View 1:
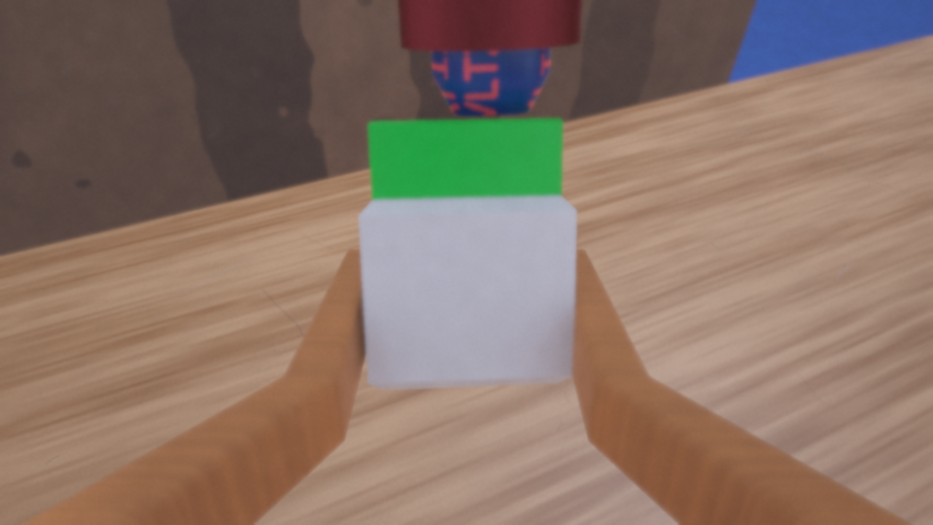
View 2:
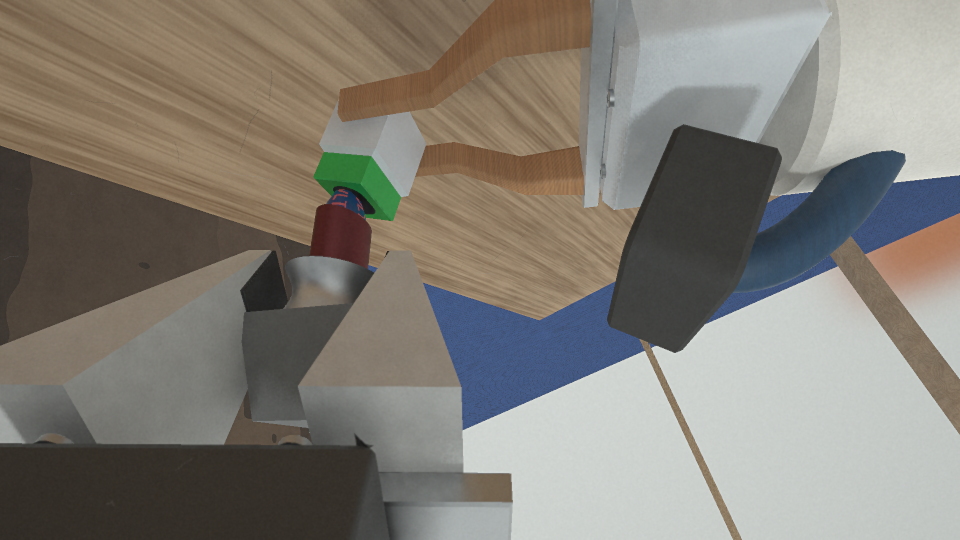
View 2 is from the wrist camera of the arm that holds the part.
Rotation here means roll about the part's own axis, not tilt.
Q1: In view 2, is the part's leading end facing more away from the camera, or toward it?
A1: away

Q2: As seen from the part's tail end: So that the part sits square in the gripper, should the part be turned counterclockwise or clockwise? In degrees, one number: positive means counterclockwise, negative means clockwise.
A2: -15

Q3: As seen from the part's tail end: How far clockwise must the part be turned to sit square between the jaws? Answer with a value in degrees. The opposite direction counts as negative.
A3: 15
